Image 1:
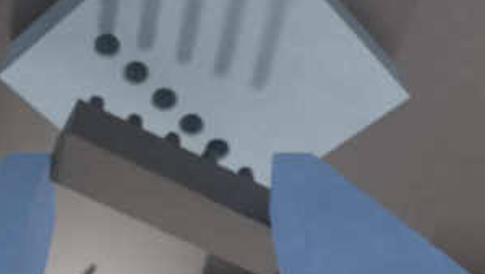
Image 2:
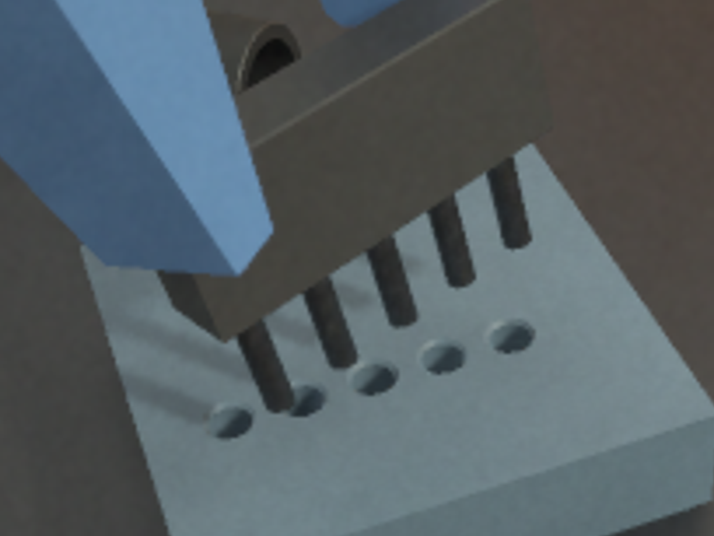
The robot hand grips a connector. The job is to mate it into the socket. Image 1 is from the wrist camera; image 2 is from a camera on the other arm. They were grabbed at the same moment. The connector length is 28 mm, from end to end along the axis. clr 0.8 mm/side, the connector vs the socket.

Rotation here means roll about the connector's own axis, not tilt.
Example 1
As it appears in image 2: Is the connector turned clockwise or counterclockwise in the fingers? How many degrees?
clockwise, 27.4 degrees

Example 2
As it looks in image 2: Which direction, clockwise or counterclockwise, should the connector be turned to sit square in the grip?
counterclockwise

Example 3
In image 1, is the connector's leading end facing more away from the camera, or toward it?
away

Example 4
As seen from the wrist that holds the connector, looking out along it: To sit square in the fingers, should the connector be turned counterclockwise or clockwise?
counterclockwise
